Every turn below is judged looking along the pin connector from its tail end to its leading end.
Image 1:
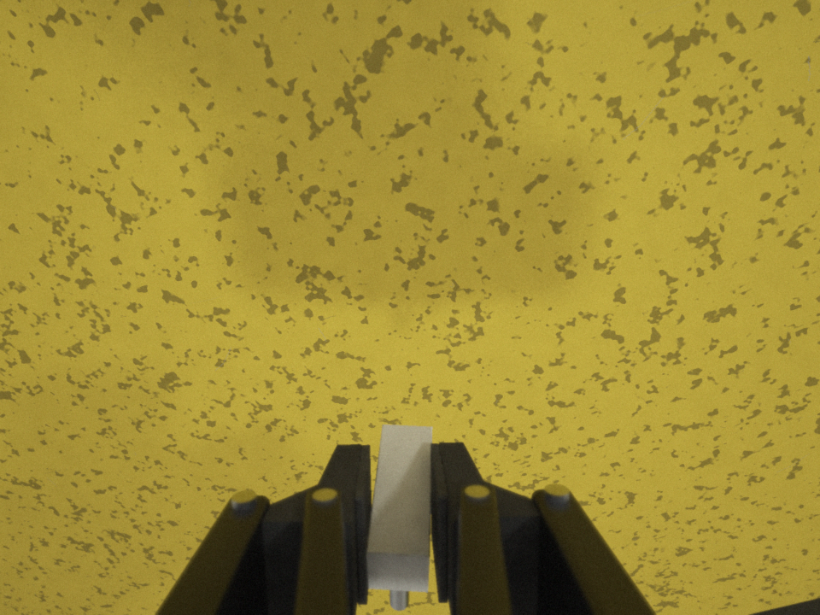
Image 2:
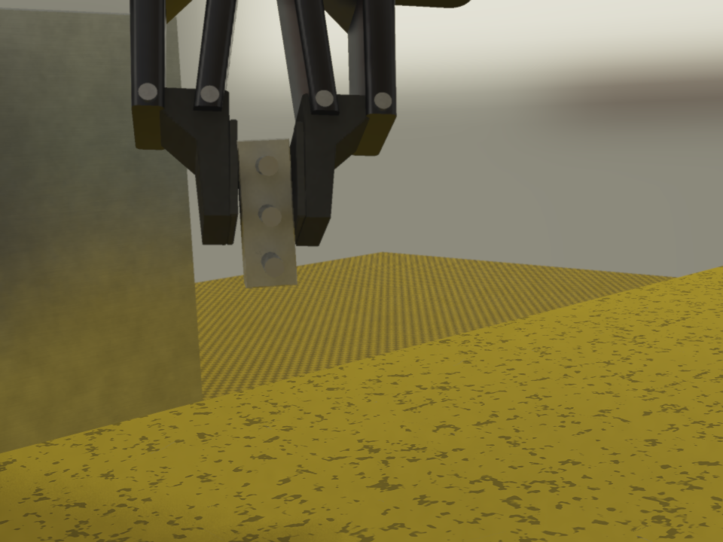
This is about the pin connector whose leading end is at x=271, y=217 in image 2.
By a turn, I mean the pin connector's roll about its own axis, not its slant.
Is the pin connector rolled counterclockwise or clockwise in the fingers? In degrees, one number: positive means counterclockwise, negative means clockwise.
-4
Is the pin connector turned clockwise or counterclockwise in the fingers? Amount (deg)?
Clockwise, 4°
